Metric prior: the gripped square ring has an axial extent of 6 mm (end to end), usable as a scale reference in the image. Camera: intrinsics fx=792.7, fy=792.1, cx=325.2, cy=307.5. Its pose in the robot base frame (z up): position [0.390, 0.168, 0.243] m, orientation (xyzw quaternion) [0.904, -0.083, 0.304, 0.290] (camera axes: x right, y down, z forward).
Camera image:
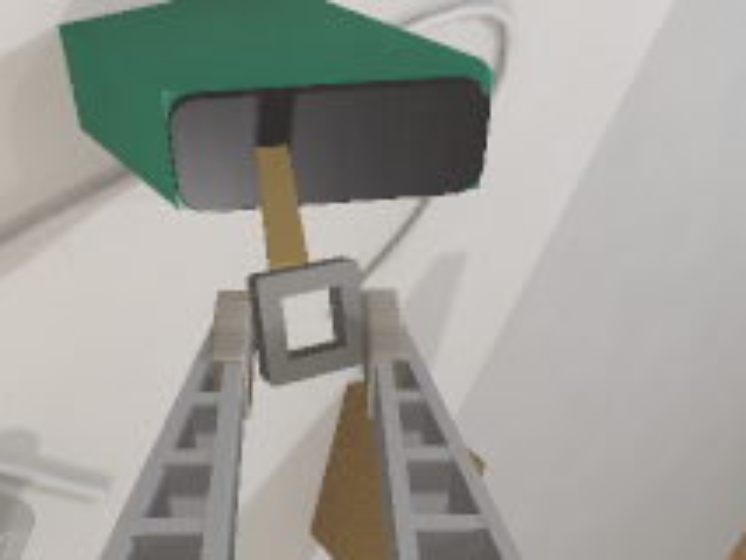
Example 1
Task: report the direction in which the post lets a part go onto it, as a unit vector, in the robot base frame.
[0.50, 0.03, -0.87]
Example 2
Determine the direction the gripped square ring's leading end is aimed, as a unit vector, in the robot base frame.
[0.17, -0.39, -0.91]
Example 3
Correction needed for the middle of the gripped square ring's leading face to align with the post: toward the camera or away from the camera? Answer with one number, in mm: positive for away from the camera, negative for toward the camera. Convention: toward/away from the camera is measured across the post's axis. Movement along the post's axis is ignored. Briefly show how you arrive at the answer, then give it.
Leading end at [303, 317], post at [290, 283]
Gap along the axis ≈ 15.2 mm
Pushed straight on, it lands at [295, 270]
Its miss has a component of 11.7 px toward the camera
Scale that way ≈ 4.11 px/mm
Offset = 11.7 / 4.11 = 2.8 mm
=> 2.8
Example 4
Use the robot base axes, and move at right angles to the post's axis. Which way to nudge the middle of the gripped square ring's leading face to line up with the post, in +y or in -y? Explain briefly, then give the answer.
Move right ≈ -1.4 mm, along [0.86, 0.13, 0.49]
Move away from the camera ≈ 2.8 mm, along [0.13, -0.99, 0.04]
y: -1.4 × 0.13 + 2.8 × -0.99 = -3.0 mm
=> -y
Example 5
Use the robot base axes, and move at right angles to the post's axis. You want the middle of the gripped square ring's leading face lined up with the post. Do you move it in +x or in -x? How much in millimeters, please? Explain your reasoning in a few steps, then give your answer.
Move right ≈ -1.4 mm, along [0.86, 0.13, 0.49]
Move away from the camera ≈ 2.8 mm, along [0.13, -0.99, 0.04]
x: -1.4 × 0.86 + 2.8 × 0.13 = -0.8 mm
=> 0.8 mm -x
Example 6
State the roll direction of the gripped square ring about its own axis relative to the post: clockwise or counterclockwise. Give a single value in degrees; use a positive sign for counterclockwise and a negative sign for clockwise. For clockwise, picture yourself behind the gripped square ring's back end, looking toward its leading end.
-1
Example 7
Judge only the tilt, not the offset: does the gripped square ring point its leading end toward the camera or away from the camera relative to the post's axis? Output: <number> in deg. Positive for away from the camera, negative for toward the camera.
23
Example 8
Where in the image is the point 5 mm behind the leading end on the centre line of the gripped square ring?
[314, 322]
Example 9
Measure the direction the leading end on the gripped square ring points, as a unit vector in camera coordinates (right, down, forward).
[-0.42, -0.17, 0.89]
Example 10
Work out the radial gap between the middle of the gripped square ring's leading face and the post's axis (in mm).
3.2
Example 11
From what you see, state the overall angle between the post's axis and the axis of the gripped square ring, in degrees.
31
